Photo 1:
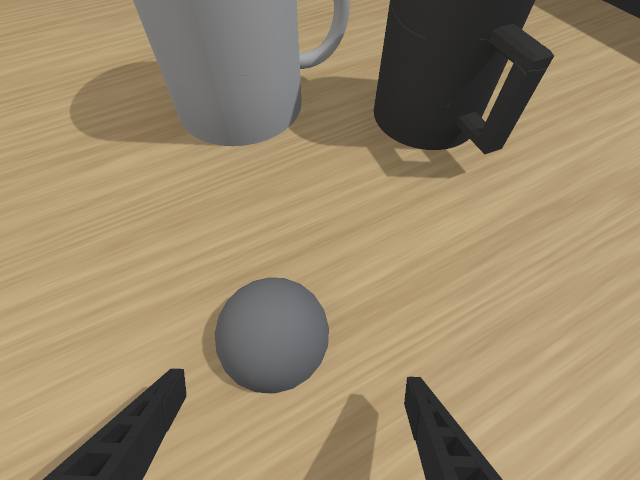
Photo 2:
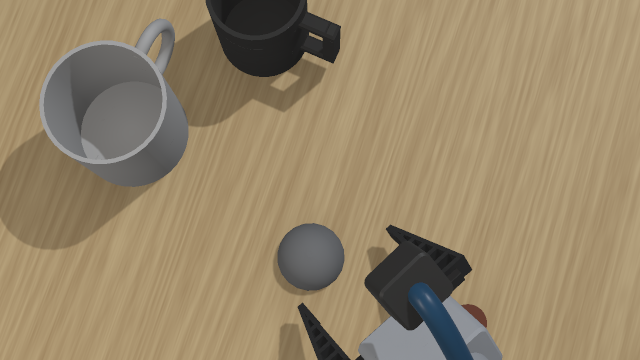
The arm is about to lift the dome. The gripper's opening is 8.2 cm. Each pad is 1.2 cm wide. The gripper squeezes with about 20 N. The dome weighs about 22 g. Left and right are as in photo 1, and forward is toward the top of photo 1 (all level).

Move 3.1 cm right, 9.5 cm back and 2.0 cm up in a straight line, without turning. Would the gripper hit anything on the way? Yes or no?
No
